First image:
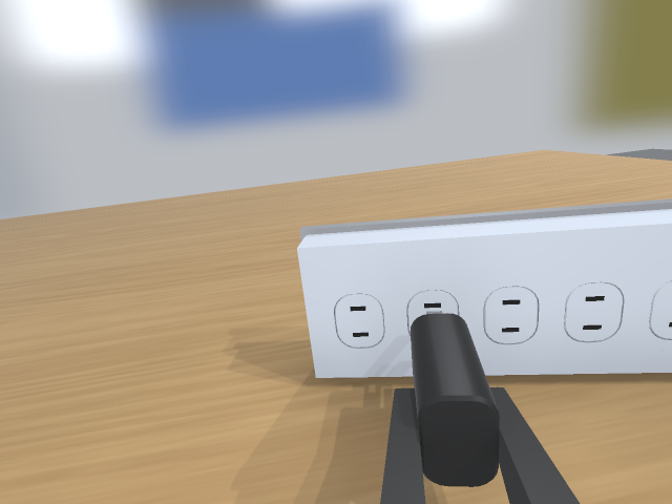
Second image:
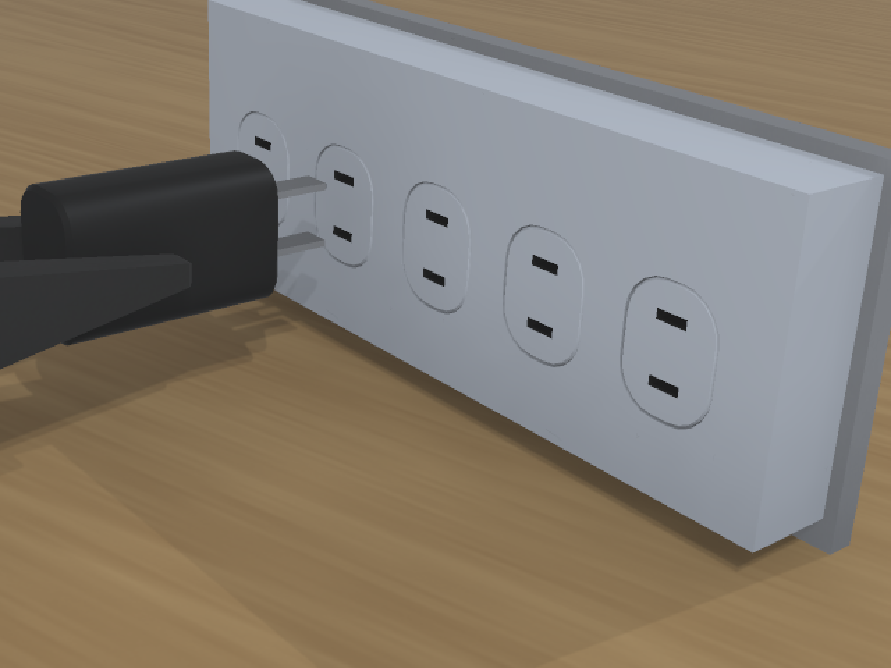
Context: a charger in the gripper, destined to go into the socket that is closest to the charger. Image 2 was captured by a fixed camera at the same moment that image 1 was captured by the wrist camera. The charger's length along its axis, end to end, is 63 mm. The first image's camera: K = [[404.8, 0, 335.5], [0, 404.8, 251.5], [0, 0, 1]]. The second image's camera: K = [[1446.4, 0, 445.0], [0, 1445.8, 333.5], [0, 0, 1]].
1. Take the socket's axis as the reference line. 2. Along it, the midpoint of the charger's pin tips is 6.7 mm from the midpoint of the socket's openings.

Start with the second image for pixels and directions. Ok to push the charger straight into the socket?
Yes. It's lined up and straight, so guide it straight in.
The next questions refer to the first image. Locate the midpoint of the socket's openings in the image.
(432, 319)
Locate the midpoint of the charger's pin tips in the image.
(434, 326)
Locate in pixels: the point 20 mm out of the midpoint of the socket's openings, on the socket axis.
(438, 344)
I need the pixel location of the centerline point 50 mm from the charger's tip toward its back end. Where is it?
(452, 410)
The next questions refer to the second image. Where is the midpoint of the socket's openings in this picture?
(343, 206)
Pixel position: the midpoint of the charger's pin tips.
(318, 210)
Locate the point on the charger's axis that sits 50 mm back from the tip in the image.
(108, 253)
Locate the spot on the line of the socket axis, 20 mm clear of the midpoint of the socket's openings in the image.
(266, 222)
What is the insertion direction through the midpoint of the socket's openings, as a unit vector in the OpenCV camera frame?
[0.76, -0.22, 0.61]
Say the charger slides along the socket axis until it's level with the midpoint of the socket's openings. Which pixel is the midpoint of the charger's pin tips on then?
(343, 205)
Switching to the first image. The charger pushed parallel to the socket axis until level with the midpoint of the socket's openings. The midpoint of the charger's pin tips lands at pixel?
(432, 318)
